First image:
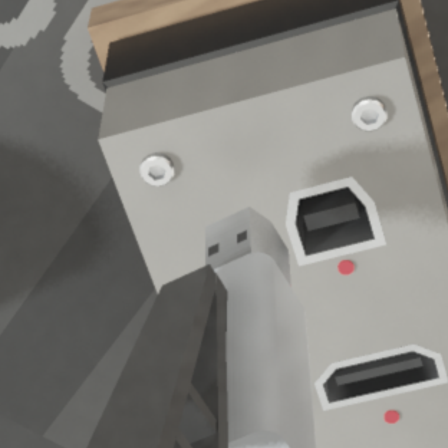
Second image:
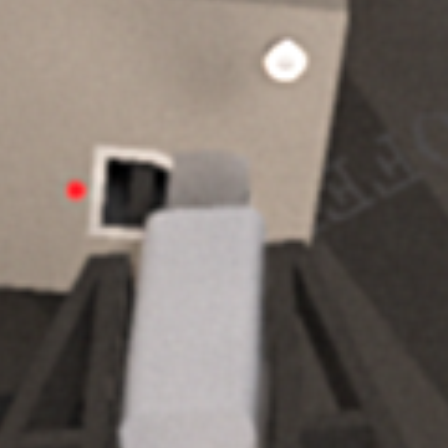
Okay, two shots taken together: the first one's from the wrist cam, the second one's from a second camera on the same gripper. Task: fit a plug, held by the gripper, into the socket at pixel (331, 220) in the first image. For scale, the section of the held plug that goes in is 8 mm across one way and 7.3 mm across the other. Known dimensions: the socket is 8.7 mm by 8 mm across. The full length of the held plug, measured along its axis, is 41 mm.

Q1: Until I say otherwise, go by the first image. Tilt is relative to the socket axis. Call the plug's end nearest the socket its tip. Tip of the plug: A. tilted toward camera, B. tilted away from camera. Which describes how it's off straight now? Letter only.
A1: A
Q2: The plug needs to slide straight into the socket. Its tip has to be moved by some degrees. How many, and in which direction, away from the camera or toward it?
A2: 2 degrees, away from the camera.
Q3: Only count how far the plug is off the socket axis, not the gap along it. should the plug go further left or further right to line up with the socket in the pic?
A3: further right
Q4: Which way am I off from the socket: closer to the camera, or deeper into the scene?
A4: Closer to the camera.
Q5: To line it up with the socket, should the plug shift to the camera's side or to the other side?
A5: the other side
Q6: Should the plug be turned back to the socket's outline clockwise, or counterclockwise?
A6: clockwise
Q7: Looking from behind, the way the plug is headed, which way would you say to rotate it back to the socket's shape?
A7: Clockwise.
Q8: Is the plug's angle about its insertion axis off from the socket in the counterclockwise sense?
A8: Yes.
